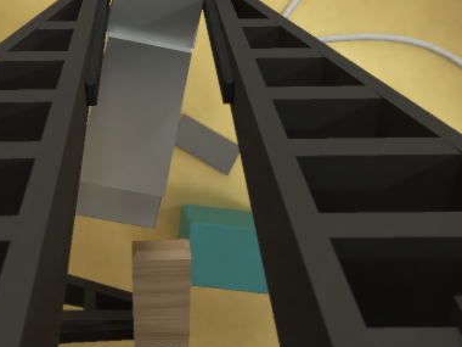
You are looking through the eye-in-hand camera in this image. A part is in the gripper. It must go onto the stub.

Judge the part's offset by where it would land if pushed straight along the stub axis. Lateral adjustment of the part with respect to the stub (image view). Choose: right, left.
Right

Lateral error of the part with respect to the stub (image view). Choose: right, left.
Left

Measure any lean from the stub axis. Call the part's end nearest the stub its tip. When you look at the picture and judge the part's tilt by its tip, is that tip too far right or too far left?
The tip is too far left.

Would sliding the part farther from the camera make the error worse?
No

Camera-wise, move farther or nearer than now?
Farther

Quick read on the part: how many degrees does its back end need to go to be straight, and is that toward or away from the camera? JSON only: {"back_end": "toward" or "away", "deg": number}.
{"back_end": "toward", "deg": 12.7}

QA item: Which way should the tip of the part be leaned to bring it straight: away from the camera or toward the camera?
The tip should be leaned 12.7° away from the camera.

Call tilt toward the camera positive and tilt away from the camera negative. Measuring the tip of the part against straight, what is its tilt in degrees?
+12.7°
